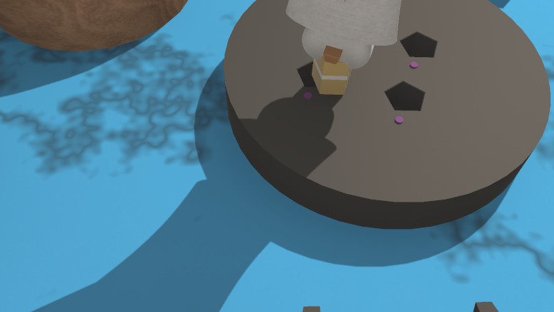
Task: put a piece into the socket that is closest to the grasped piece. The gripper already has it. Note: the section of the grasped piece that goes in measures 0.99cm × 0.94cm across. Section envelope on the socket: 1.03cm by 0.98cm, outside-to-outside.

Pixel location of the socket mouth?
x=316, y=74
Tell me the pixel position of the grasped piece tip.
x=330, y=81
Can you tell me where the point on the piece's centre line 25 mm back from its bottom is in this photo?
x=343, y=8
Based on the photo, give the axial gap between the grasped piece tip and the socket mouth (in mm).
0.6 mm
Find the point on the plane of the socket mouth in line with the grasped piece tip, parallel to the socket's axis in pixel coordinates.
x=330, y=83
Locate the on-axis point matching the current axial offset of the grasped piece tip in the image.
x=317, y=72
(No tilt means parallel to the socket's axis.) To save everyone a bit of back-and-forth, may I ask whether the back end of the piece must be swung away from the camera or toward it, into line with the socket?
Away
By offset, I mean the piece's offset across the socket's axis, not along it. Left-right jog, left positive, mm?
3.8 mm
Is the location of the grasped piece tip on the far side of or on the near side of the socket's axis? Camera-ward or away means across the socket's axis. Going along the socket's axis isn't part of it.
near side
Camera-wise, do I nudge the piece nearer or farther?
farther
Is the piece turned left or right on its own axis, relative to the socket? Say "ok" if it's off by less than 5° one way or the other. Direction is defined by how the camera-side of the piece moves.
ok
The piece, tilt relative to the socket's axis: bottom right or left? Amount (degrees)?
left, 1°
